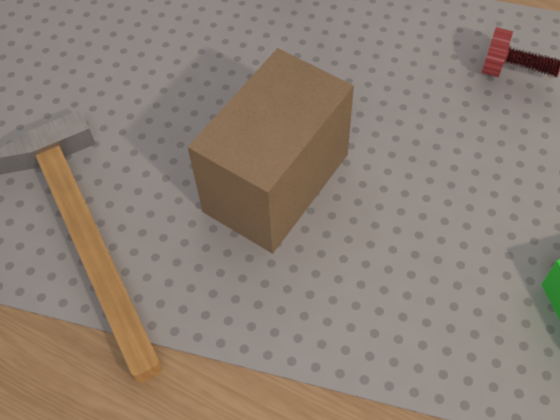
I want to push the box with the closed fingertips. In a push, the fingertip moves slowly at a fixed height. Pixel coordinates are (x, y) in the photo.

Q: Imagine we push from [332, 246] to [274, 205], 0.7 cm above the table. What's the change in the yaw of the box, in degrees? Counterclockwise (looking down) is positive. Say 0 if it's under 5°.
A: -14
